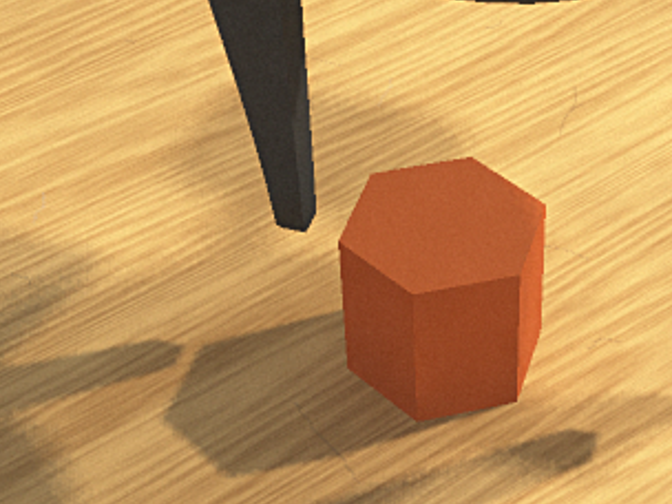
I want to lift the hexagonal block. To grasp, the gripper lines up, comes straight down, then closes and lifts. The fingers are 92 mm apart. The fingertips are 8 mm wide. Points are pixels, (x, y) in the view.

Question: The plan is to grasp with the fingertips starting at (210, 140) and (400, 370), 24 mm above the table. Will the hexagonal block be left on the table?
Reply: Yes
